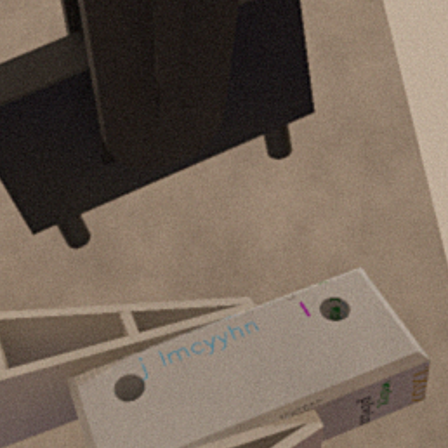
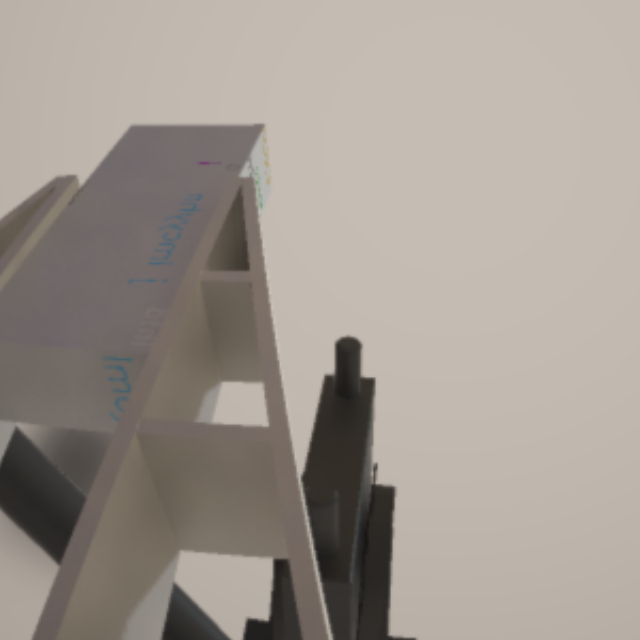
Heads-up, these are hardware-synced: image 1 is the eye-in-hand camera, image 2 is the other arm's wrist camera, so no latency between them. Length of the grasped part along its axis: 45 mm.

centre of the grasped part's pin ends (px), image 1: (180, 195)
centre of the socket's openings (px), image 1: (234, 347)
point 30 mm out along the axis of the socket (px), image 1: (221, 250)
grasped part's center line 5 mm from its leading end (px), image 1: (175, 180)
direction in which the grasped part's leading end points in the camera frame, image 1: [0.22, 0.65, 0.73]
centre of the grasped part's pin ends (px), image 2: (336, 408)
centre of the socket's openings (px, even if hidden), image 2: (181, 296)
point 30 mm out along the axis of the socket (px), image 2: (209, 428)
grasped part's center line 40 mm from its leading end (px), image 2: (334, 564)
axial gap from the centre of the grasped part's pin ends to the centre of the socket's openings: 23.4 mm
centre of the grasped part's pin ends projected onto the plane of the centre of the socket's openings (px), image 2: (325, 301)
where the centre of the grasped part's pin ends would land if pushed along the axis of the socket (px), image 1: (193, 268)

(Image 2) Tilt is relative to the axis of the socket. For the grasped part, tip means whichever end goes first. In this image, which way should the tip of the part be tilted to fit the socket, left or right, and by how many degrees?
Left, 6 degrees

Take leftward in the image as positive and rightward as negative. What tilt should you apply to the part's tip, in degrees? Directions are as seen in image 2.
6°

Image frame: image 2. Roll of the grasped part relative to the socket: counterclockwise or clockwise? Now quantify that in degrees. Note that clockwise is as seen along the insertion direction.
0°

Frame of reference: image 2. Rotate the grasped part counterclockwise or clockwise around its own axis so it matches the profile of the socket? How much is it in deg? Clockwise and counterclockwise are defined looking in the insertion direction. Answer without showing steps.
0°

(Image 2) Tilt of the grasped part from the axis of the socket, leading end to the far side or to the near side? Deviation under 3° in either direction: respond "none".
far side

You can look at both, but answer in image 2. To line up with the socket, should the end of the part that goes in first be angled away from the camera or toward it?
toward

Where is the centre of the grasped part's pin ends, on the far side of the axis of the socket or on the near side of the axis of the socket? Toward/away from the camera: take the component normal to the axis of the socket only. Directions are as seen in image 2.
near side

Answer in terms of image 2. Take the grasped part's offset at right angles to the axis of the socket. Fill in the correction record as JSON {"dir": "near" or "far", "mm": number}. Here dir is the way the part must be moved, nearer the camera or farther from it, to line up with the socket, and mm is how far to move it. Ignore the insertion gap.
{"dir": "far", "mm": 6.9}

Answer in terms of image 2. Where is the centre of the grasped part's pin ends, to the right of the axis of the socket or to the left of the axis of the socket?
right

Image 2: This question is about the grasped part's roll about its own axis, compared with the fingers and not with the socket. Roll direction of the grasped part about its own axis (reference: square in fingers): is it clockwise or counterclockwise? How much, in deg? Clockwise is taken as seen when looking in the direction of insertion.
0°

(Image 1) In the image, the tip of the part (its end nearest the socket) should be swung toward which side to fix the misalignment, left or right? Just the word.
left

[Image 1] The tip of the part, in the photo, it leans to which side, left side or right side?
right
